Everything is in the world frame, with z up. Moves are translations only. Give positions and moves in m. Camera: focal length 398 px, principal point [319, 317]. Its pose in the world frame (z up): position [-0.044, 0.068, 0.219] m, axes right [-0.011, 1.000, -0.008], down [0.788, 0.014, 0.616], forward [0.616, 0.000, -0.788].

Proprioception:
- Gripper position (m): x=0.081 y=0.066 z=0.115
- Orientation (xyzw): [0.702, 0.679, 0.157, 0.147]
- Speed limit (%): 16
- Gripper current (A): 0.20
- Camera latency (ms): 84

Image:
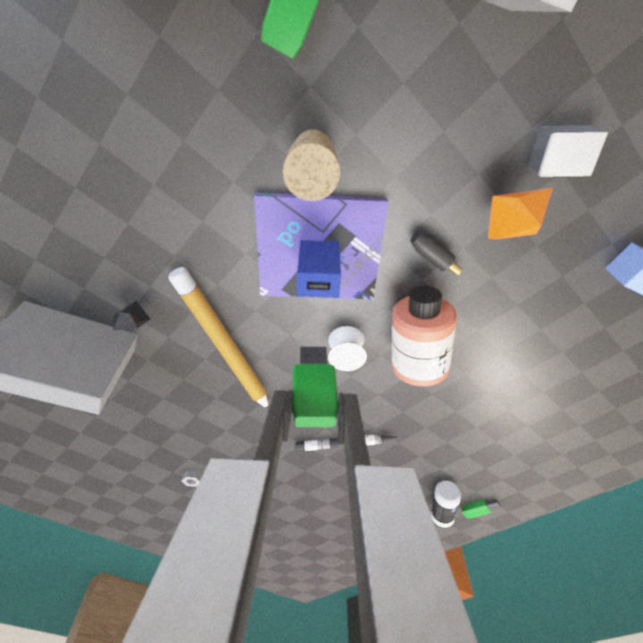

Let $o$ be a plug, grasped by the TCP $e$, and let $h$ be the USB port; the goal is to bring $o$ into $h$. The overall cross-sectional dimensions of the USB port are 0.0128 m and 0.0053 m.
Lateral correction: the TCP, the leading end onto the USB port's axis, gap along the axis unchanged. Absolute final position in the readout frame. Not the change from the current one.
x=0.075 y=0.068 z=0.115
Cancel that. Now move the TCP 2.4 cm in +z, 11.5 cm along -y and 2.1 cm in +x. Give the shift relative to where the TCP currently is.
x=0.021 y=-0.115 z=0.024
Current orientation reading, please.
[0.702, 0.679, 0.157, 0.147]
